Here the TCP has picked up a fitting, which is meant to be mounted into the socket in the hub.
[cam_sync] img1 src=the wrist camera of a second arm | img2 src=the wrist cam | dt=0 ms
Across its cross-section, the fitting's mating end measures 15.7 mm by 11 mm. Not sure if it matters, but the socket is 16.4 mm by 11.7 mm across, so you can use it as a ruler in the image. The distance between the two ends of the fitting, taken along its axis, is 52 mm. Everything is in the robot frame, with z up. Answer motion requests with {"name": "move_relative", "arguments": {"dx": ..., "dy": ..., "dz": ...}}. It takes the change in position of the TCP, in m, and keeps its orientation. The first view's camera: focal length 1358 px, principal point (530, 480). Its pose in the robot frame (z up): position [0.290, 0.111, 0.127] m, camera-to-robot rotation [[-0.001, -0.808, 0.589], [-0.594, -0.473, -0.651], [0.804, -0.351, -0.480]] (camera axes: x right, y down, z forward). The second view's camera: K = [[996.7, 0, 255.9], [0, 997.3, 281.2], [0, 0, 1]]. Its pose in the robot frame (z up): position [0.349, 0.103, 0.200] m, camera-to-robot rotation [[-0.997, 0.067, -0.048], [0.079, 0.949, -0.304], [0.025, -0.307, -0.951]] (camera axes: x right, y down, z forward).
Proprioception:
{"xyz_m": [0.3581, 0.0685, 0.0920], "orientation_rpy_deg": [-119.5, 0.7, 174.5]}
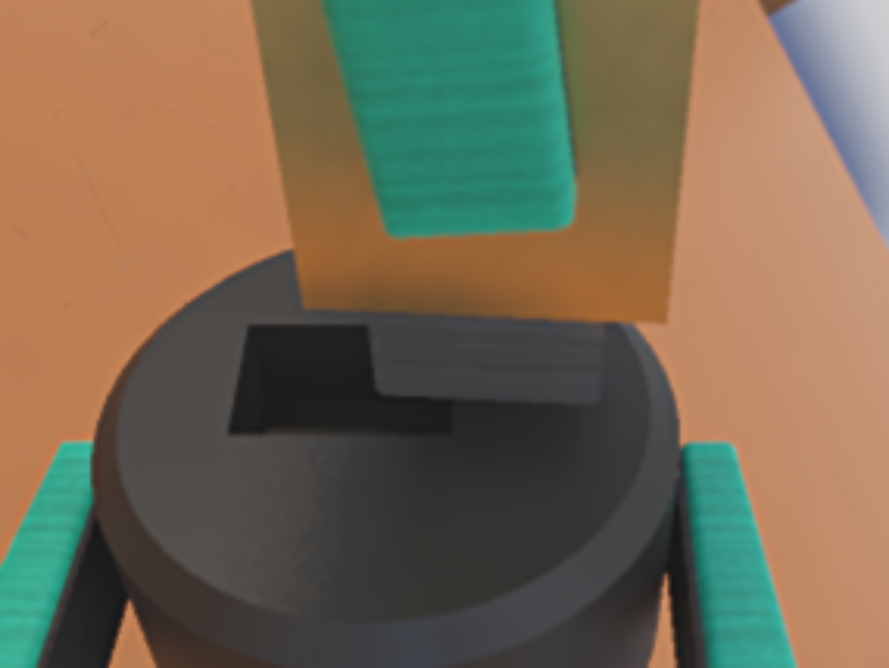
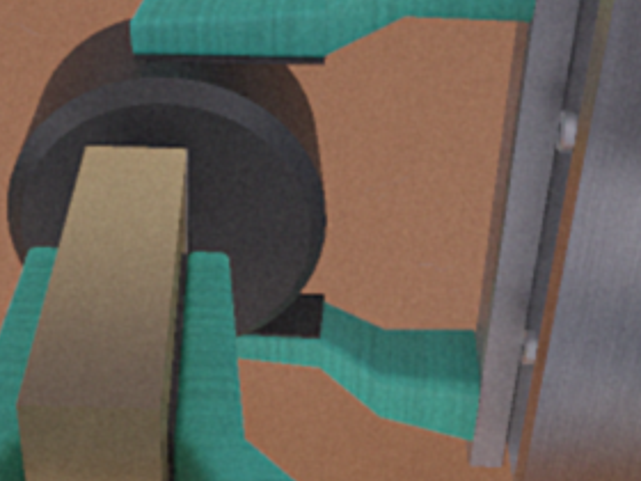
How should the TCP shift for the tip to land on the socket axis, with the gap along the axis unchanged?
{"name": "move_relative", "arguments": {"dx": 0.0007, "dy": 0.0067, "dz": -0.0091}}

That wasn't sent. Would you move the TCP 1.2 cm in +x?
{"name": "move_relative", "arguments": {"dx": 0.0120, "dy": 0.0000, "dz": 0.0000}}
